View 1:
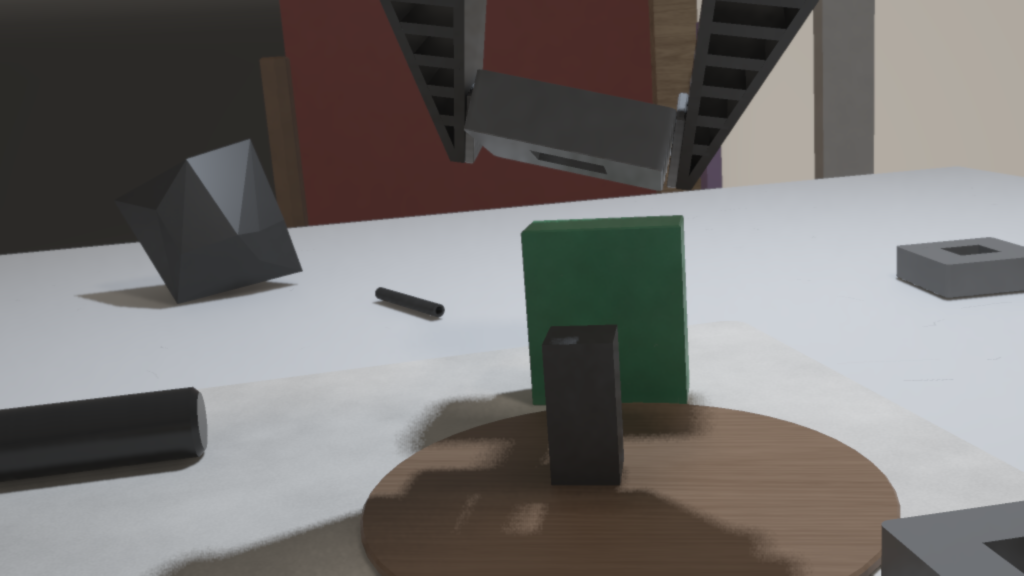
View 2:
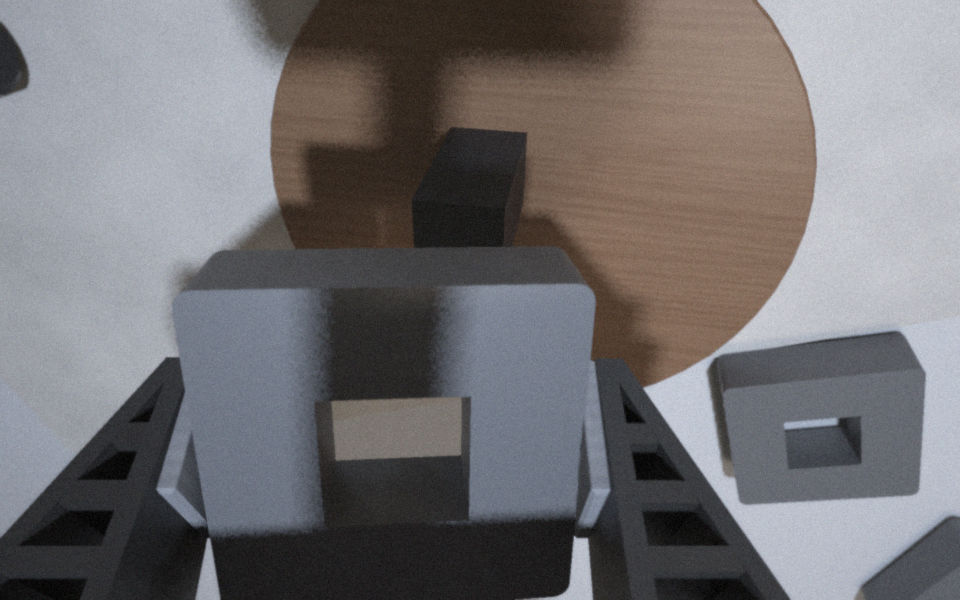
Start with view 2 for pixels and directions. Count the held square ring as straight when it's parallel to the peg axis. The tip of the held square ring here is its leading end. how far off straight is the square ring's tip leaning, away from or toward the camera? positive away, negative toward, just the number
+18°
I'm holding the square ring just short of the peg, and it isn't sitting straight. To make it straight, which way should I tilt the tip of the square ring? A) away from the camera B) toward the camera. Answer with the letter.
B
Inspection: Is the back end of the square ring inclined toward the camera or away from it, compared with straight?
The back end is inclined 18° toward the camera.
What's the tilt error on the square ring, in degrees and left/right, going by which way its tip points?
10° left
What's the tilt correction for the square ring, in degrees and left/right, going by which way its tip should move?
10° right
